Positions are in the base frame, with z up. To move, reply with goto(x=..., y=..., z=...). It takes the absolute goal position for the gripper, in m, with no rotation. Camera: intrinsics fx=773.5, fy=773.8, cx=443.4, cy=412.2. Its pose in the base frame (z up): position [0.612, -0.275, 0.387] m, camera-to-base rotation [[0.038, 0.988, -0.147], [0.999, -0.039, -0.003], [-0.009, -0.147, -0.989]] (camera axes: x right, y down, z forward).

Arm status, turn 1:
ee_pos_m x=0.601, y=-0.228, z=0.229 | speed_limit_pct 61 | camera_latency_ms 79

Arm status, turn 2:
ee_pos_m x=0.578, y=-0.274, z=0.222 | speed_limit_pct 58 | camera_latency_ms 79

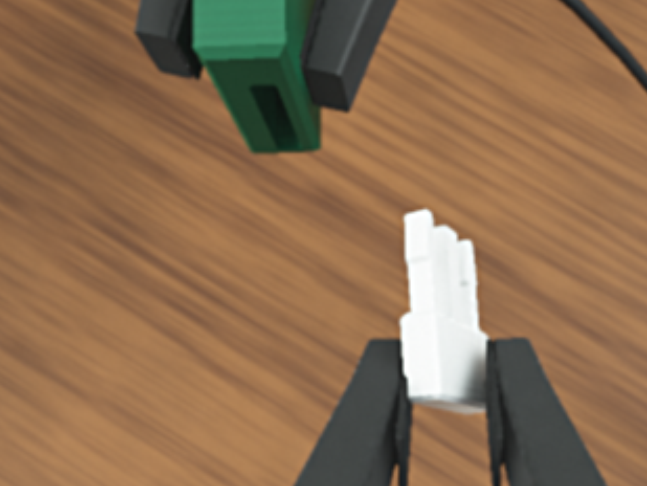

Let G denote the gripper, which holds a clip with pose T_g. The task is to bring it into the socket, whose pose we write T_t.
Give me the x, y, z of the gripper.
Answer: x=0.578, y=-0.274, z=0.222
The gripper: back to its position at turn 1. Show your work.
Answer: Now at x=0.578, y=-0.274, z=0.222
Move by x=0.023, y=0.046, z=0.007
x: 0.578 + 0.023 = 0.601
y: -0.274 + 0.046 = -0.228
z: 0.222 + 0.007 = 0.229
So: goto(x=0.601, y=-0.228, z=0.229)
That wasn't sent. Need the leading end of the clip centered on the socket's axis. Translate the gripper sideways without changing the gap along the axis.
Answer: goto(x=0.578, y=-0.309, z=0.223)
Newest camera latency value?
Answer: 79 ms
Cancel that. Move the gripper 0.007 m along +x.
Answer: goto(x=0.585, y=-0.274, z=0.222)
